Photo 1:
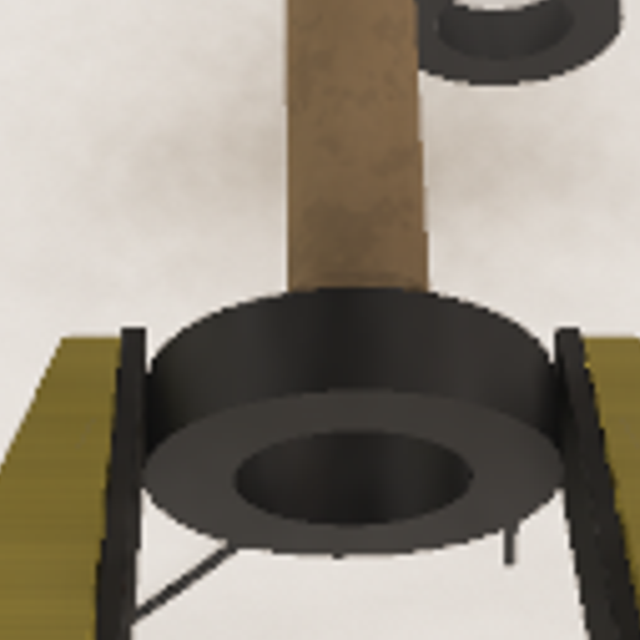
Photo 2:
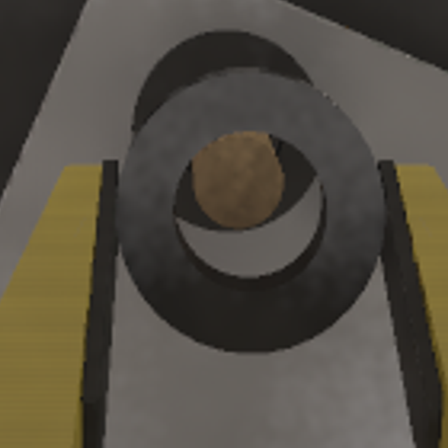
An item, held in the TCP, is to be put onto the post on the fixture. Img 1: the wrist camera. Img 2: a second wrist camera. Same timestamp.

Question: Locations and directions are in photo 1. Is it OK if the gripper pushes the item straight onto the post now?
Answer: Yes. It's lined up and straight, so push it straight on.
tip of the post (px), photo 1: [359, 301]
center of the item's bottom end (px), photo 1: [349, 377]
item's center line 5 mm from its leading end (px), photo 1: [352, 459]
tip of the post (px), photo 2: [238, 181]
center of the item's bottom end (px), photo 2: [247, 199]
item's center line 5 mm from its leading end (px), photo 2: [249, 208]
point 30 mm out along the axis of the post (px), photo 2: [249, 240]
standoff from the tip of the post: 5 mm
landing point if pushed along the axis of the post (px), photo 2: [246, 190]
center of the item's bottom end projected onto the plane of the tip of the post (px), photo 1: [347, 295]

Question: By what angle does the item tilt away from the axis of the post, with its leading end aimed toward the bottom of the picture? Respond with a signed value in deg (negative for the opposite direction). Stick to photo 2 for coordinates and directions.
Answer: 0.0
